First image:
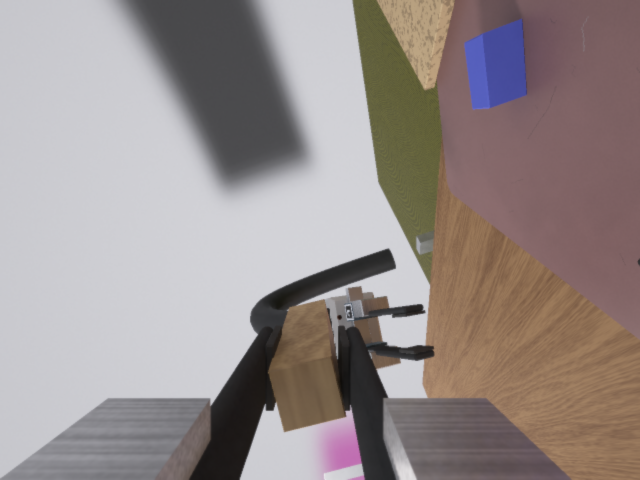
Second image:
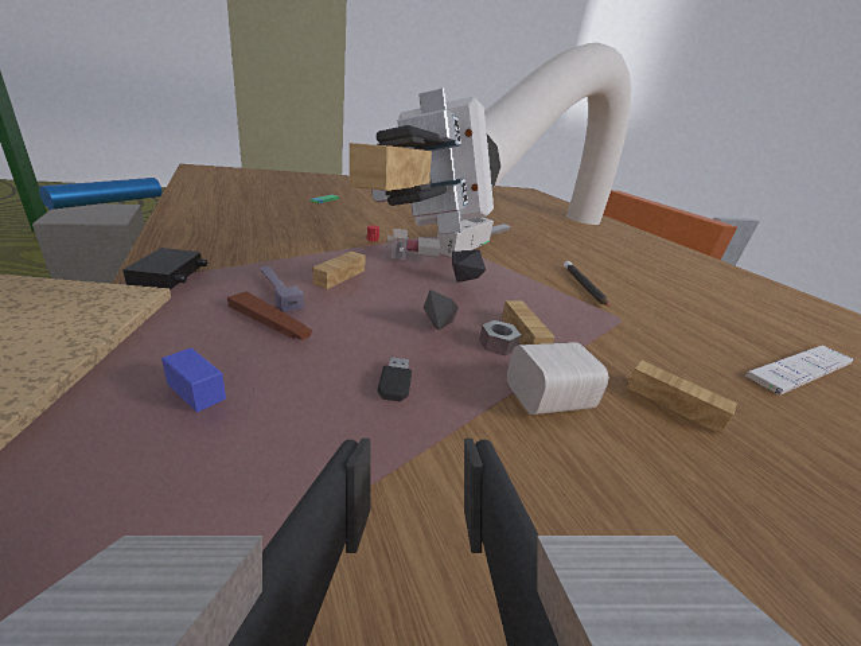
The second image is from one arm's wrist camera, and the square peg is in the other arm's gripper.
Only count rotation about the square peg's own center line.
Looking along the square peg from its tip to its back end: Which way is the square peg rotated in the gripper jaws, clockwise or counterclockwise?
Clockwise
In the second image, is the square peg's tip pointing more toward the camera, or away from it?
Toward
